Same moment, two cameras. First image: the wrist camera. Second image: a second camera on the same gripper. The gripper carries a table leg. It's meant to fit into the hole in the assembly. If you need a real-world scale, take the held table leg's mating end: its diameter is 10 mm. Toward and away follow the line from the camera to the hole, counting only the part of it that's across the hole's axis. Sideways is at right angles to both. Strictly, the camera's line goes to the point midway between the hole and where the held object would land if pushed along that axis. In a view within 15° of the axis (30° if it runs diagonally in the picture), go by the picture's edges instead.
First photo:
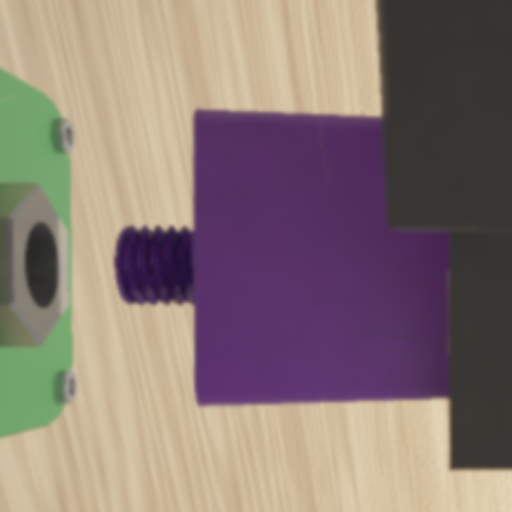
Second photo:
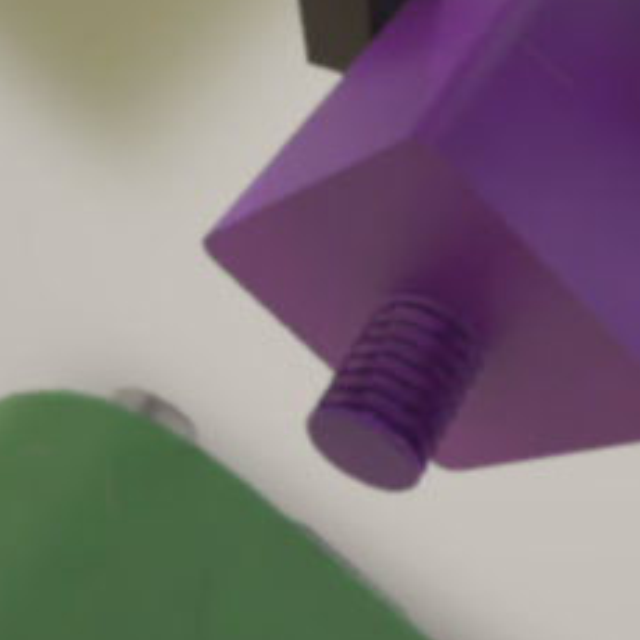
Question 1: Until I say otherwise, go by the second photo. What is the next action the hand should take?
It's lined up and straight, so push it straight in.
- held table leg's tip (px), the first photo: [126, 265]
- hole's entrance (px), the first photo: [42, 265]
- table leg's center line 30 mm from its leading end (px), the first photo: [373, 266]
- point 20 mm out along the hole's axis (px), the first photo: [208, 265]
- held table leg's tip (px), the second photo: [360, 454]
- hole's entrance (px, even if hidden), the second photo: [289, 573]
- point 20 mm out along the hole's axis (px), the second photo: [421, 352]
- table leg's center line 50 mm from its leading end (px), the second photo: [603, 44]
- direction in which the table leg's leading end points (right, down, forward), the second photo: [-0.40, 0.67, -0.63]
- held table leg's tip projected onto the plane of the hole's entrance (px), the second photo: [289, 573]
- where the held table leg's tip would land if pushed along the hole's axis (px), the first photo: [42, 265]

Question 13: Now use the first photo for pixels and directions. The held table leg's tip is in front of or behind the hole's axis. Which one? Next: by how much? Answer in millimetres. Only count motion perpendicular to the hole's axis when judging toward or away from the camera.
0.0 mm
